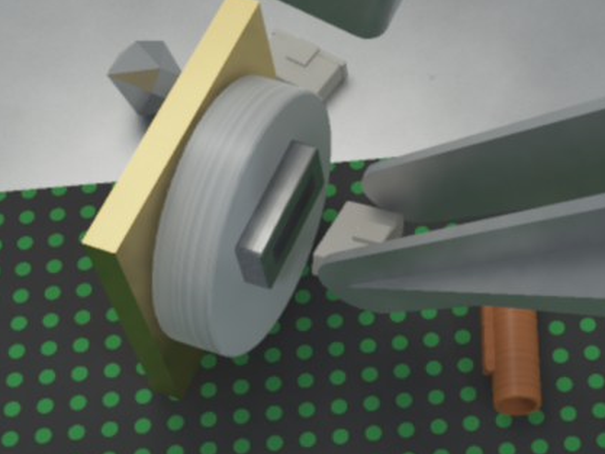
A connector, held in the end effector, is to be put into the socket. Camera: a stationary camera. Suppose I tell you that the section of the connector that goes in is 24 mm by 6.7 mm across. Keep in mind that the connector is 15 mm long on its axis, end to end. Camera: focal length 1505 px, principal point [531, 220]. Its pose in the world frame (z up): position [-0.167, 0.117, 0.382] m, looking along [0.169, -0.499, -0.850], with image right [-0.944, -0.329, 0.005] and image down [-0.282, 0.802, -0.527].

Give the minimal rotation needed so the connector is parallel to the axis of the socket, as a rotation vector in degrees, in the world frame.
[0, 0, -3]
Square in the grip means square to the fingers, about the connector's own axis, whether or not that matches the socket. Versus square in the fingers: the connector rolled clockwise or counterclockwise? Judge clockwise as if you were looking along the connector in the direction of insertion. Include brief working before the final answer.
Across its leading end, its midline runs from [329, 247] to [330, 226]
Square in the fingers, that would run from [331, 243] to [328, 229]
So it's rolled about 23° clockwise
Answer: clockwise
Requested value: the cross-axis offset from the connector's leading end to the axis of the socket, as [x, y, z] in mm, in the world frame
[0.0, -0.8, 2.4]
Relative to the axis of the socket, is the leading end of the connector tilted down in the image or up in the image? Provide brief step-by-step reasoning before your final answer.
Leading end at [330, 236]
10 mm back along its center line: [368, 246]
If it were straight, that would be at [367, 248]
The difference has a component of 2.2 px up in the image
At about 4.07 px/mm, that's 2.2 / 4.07 = 0.5 mm
Its tail end leans asin(0.5 / 10) = 3° that way, so its leading end points down in the image
Answer: down
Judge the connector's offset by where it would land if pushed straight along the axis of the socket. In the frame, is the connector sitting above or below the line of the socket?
Below
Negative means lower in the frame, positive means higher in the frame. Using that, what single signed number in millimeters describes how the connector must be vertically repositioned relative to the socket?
+1.8 mm
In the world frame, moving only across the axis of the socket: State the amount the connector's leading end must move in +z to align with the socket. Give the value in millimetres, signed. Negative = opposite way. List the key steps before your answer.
Move down in the image ≈ -1.8 mm, along [0.00, 0.89, -0.46]
Move away from the camera ≈ -1.8 mm, along [0.00, -0.46, -0.89]
z: -1.8 × -0.46 + -1.8 × -0.89 = 2.4 mm
Answer: 2.4
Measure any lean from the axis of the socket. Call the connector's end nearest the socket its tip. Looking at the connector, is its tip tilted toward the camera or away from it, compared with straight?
toward
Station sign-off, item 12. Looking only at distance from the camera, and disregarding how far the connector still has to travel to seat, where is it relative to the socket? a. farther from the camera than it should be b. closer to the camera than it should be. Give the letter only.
a
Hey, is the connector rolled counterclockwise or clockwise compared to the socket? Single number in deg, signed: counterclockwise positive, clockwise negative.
-23
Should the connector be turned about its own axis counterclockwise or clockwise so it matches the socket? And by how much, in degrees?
counterclockwise, 23°
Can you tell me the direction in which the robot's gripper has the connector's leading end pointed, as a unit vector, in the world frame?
[1.00, 0.06, 0.00]
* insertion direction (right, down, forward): [-0.94, -0.28, 0.17]
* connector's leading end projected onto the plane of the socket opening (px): [294, 225]
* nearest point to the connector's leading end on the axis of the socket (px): [330, 229]
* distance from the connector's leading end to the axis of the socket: 2.6 mm
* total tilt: 3°
